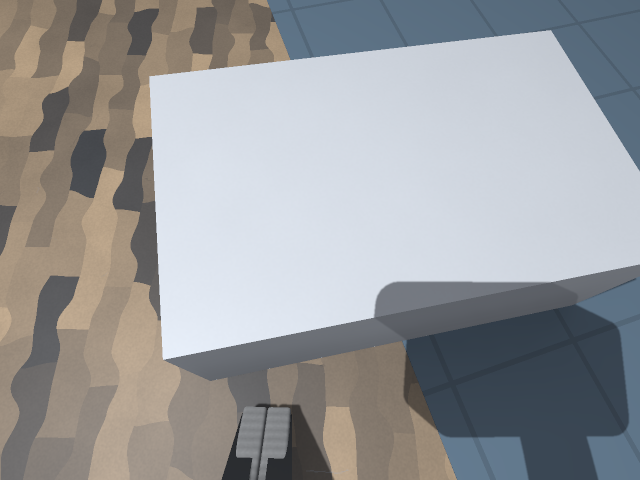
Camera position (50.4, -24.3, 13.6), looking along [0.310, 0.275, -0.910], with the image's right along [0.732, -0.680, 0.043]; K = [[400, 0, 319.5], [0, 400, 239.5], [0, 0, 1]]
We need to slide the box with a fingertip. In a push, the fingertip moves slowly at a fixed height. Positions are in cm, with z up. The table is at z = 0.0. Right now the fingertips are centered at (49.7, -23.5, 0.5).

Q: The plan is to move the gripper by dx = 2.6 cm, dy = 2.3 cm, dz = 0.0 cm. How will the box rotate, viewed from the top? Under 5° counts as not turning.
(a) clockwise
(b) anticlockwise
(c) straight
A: a

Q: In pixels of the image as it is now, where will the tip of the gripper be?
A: (284, 302)

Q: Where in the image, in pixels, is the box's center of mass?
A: (383, 203)
